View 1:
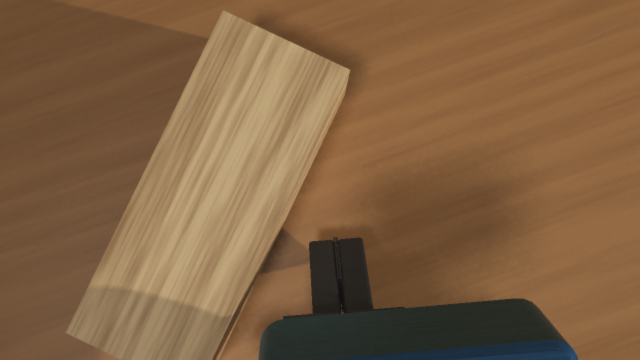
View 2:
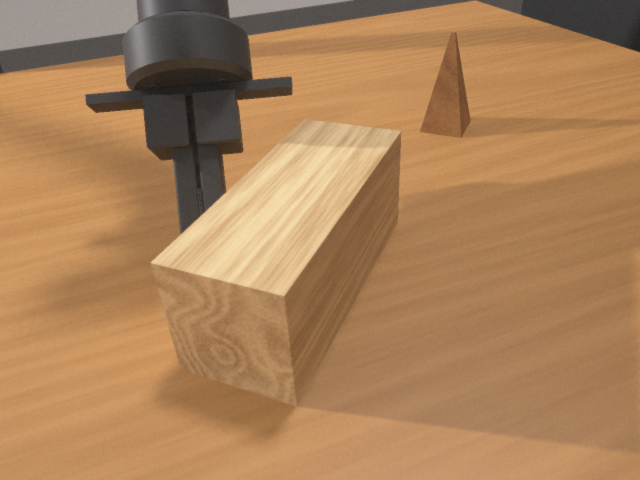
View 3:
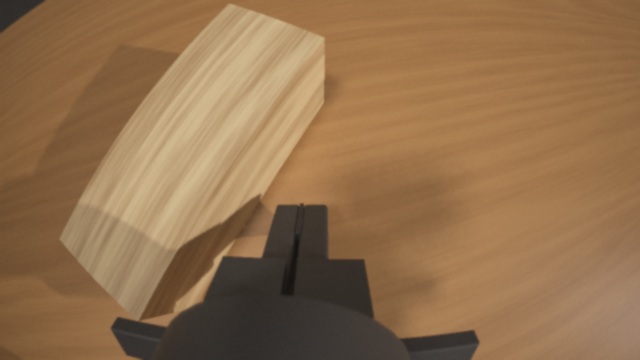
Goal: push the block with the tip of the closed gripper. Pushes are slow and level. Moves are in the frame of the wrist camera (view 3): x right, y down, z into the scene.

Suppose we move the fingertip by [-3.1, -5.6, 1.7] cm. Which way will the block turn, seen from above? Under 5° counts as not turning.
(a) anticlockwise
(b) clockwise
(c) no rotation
a

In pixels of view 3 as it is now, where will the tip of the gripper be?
[246, 112]

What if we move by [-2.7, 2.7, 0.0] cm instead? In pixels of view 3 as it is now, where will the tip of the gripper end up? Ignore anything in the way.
[249, 275]

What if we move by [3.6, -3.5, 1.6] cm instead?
[373, 150]

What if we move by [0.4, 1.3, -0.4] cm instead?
[310, 250]
